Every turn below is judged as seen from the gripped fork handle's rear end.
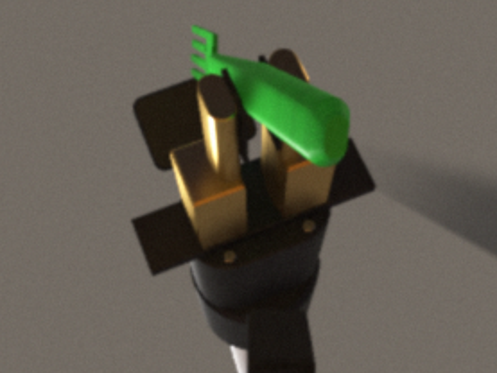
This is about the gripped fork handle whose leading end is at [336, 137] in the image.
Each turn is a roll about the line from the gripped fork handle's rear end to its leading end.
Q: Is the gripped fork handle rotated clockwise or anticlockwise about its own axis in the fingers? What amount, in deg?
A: 20° anticlockwise

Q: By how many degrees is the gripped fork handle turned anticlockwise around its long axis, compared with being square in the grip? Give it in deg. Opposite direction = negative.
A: +20
